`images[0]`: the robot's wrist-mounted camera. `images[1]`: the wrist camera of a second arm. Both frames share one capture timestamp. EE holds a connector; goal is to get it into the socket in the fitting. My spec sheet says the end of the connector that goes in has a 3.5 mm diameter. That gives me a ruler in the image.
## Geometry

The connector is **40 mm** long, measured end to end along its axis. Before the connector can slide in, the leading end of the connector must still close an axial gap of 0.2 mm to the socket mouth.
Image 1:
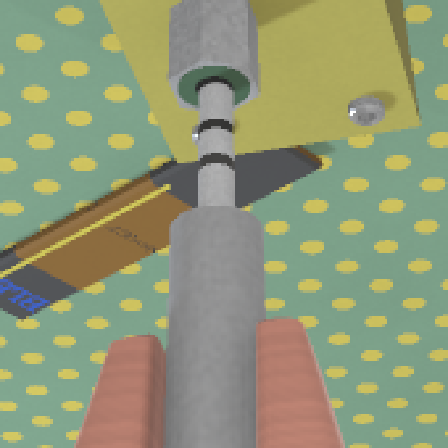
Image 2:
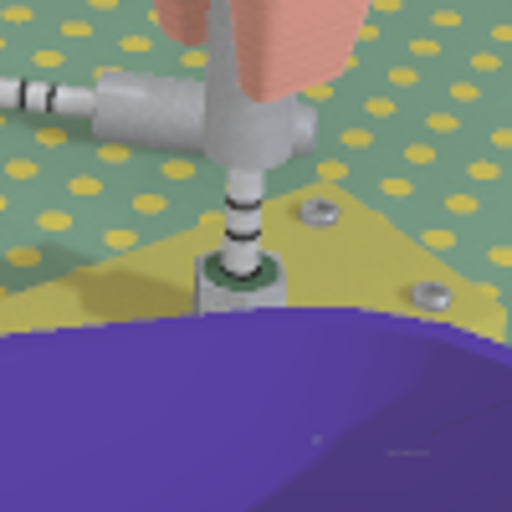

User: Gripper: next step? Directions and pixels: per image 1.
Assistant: It's lined up and straight, so slide it straight in.
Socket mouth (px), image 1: [214, 87]
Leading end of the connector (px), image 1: [215, 88]
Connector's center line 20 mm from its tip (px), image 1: [216, 300]
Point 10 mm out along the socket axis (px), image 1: [214, 186]
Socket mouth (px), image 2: [241, 269]
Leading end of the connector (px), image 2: [240, 267]
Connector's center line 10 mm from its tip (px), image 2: [245, 181]
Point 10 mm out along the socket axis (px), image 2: [246, 183]
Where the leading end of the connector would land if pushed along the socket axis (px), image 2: [240, 269]
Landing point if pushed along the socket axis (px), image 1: [215, 87]
